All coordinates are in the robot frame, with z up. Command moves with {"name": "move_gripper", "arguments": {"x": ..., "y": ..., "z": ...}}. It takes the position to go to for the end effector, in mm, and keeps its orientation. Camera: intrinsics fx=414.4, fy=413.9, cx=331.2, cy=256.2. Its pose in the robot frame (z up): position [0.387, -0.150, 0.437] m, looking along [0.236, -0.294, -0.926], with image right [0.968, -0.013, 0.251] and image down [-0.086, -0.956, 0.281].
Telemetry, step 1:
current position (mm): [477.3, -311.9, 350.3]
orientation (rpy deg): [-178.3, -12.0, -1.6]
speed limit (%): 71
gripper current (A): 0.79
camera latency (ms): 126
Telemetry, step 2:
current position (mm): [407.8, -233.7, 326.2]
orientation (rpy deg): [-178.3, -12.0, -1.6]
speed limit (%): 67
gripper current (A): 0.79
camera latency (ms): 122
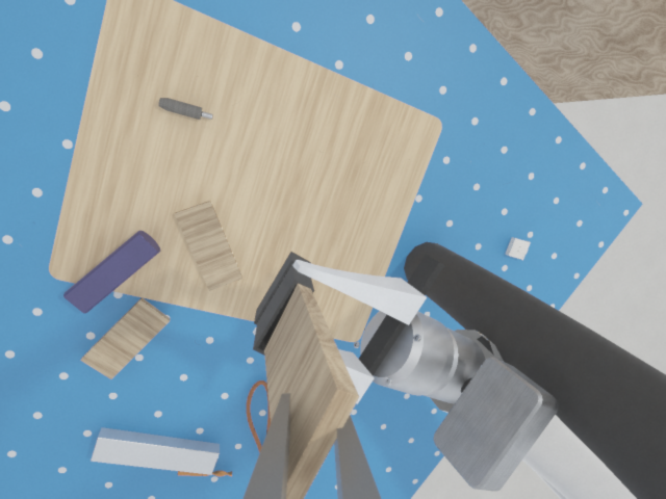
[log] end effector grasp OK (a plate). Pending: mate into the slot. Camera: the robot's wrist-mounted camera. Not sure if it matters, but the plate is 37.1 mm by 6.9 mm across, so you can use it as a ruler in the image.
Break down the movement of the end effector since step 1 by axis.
[-69.5, 78.2, -24.1]

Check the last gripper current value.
0.79 A

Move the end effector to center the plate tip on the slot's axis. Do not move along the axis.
{"name": "move_gripper", "arguments": {"x": 405.7, "y": -237.1, "z": 326.2}}
